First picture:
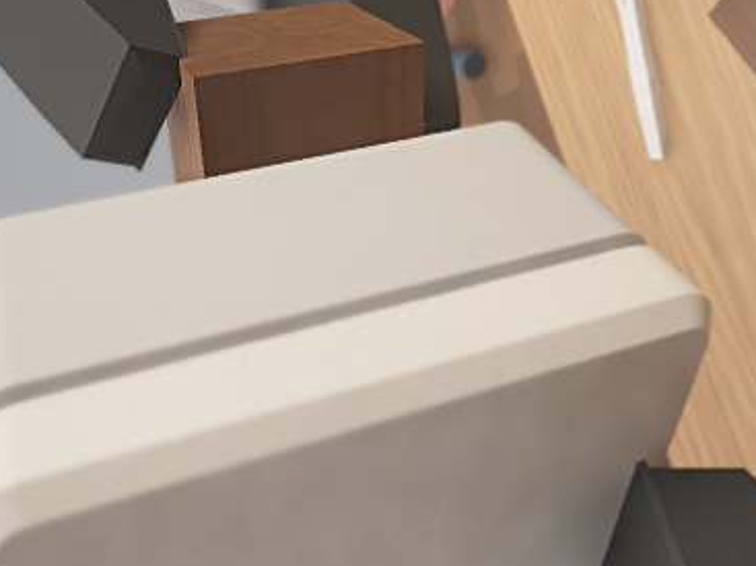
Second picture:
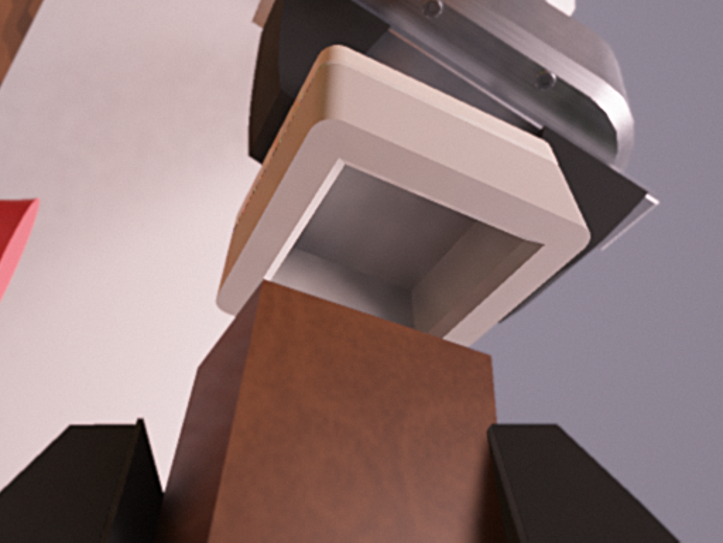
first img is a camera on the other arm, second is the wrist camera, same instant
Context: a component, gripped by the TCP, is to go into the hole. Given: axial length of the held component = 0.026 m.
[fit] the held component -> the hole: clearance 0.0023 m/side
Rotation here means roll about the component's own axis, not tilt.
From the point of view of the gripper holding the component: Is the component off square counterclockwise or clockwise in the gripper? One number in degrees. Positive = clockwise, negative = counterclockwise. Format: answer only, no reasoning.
23.7
